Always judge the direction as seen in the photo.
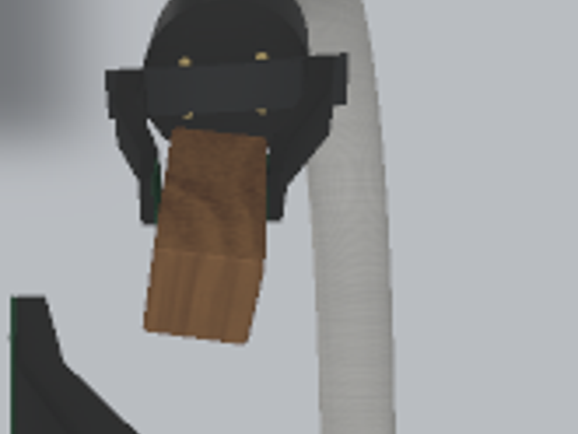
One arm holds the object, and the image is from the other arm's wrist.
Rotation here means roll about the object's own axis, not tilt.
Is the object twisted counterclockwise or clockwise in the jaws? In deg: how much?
Clockwise, 11 degrees

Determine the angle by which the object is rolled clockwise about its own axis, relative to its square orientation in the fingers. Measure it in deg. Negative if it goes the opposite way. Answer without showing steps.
11
